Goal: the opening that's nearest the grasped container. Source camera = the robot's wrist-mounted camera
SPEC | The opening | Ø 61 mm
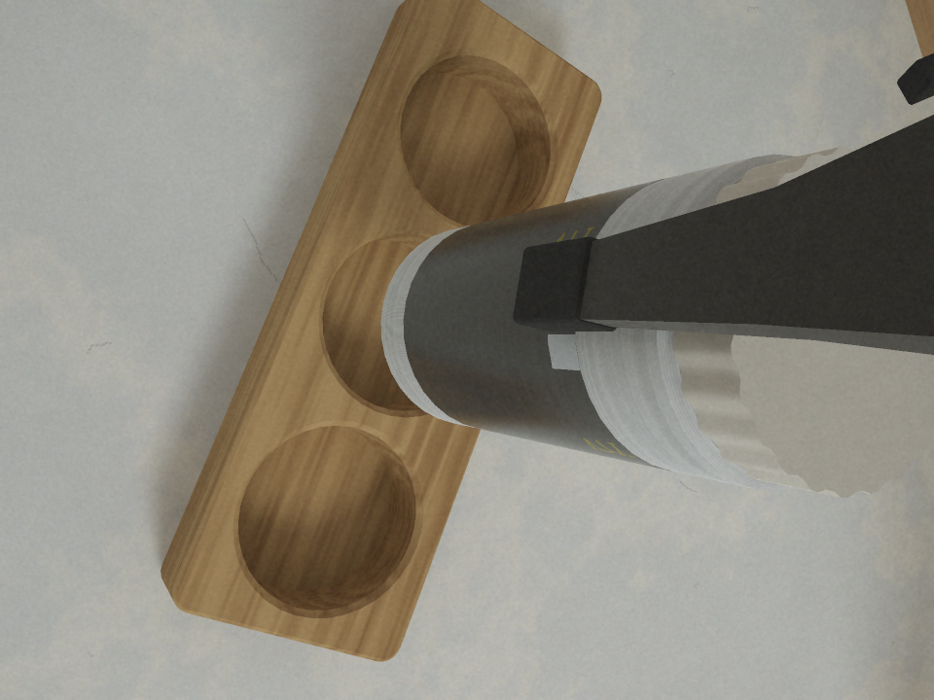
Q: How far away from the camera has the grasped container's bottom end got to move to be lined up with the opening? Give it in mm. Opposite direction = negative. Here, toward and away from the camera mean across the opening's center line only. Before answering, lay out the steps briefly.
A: Leading end at (469, 326), opening at (410, 322)
Gap along the axis ≈ 43.4 mm
Pushed straight in, it lands at (409, 327)
Its miss has a component of 0.7 px towards the camera
Scale that way ≈ 2.69 px/mm
Offset = 0.7 / 2.69 = 0.3 mm
Answer: 0.3
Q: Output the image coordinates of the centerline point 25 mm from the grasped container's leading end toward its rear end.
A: (512, 326)
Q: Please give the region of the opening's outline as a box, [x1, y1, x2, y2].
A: [324, 233, 488, 411]
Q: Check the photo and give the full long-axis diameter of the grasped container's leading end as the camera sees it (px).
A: 180 px
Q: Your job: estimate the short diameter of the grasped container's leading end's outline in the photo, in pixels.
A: 159 px
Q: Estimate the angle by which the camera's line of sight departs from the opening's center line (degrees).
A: 24 deg
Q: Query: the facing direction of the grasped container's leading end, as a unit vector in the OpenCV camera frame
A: [-0.46, -0.02, 0.89]
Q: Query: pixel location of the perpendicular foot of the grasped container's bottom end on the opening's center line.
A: (469, 321)
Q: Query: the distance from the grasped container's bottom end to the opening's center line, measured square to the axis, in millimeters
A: 1.6 mm
